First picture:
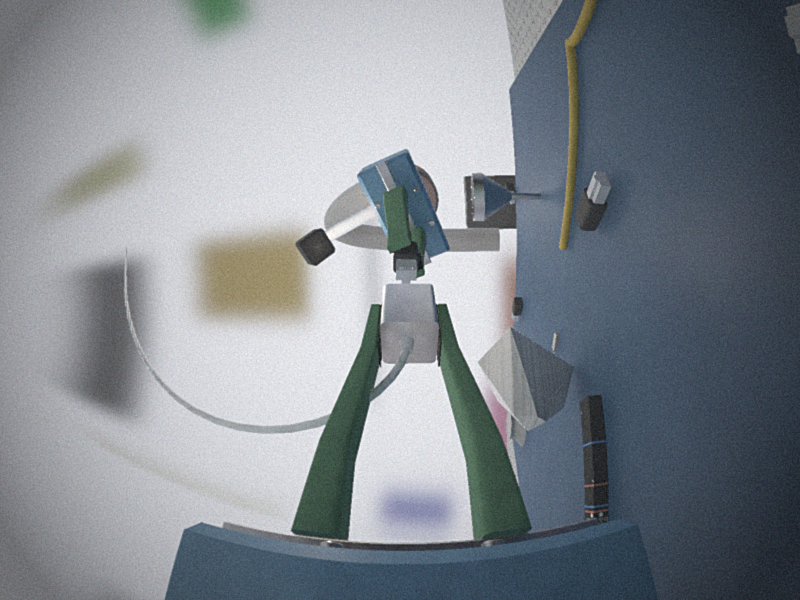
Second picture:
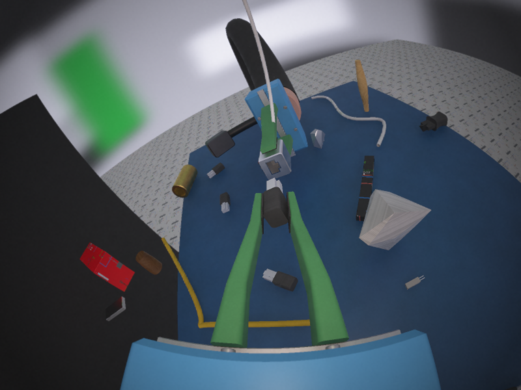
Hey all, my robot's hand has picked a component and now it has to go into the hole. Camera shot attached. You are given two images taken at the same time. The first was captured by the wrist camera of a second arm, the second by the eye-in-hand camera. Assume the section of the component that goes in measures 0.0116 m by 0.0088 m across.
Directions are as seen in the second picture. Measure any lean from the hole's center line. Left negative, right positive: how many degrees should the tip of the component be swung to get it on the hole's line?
4°

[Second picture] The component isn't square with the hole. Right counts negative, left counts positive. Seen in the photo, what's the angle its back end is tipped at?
-4°

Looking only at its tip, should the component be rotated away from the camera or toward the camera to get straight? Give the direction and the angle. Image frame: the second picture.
Toward the camera, 2°

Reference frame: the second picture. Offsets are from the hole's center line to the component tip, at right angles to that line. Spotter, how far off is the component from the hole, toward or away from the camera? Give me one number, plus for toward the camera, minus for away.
+1 mm

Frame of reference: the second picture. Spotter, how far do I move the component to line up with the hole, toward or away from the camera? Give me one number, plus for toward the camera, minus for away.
-1 mm

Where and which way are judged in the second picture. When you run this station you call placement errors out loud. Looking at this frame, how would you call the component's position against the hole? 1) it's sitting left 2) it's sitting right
2

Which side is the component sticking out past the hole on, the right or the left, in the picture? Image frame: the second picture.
right
